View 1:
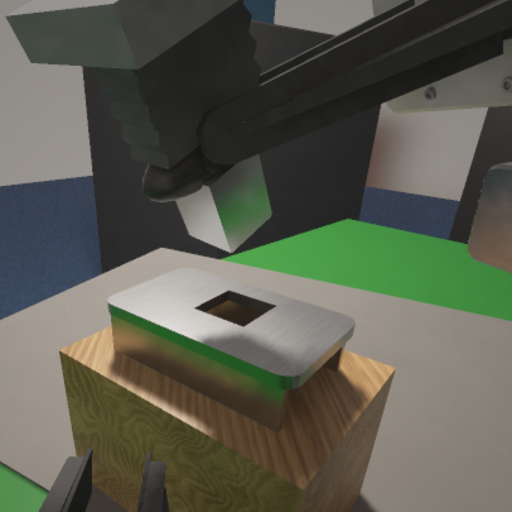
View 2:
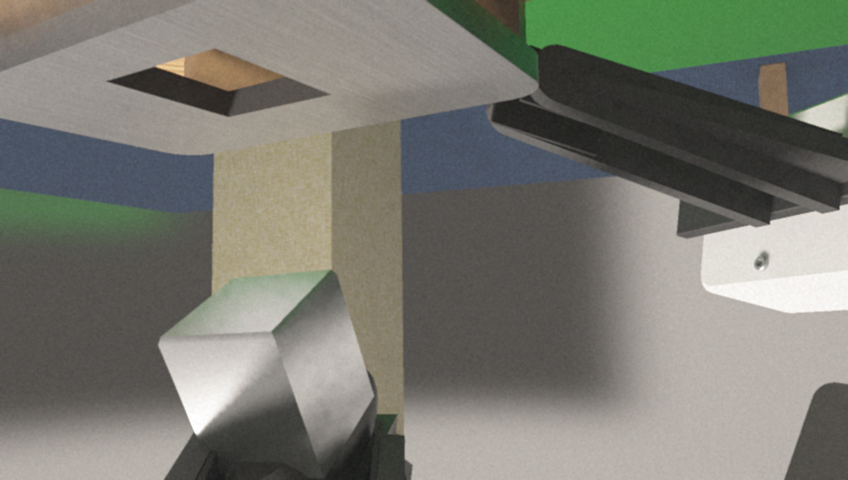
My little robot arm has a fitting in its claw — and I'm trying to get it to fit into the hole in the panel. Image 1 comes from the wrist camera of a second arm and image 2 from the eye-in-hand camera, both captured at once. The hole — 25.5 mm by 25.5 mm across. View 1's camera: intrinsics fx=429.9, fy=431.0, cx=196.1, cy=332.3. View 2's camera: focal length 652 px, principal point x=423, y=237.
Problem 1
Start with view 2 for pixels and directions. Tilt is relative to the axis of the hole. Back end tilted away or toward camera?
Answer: away

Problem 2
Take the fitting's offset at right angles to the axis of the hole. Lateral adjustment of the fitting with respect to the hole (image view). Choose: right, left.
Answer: Left

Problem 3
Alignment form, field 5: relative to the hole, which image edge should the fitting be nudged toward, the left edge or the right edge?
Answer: Left edge

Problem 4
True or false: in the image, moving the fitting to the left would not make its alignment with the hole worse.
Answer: True

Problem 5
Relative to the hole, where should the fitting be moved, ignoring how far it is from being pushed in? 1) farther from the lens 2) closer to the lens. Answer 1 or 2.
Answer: 2

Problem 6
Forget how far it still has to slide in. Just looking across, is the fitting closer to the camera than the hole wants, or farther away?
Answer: farther away

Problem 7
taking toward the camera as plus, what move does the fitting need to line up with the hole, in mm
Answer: +4.7 mm

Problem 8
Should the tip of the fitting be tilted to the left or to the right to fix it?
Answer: The tip should be tilted to the right.

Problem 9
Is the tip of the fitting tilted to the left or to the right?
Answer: The tip is tilted to the left.
